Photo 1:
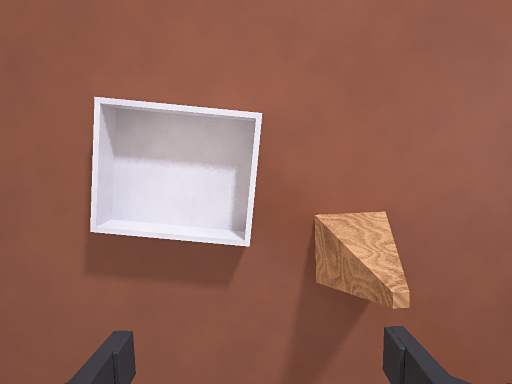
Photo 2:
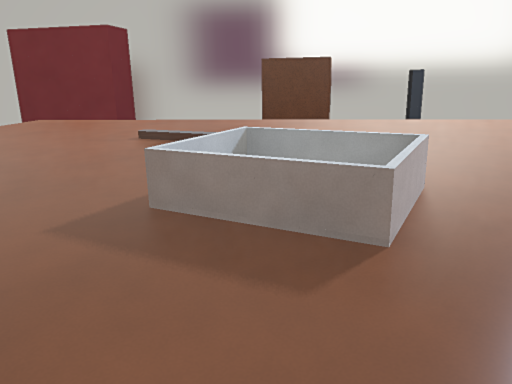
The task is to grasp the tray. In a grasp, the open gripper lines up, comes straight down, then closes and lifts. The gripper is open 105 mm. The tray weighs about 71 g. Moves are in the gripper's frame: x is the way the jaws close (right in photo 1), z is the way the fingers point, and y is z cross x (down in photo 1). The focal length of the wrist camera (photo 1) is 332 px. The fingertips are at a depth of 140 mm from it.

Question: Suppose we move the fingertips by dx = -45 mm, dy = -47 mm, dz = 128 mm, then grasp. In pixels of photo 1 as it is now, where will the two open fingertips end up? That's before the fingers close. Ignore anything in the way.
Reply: [133, 199] and [266, 197]

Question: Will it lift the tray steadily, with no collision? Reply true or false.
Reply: true
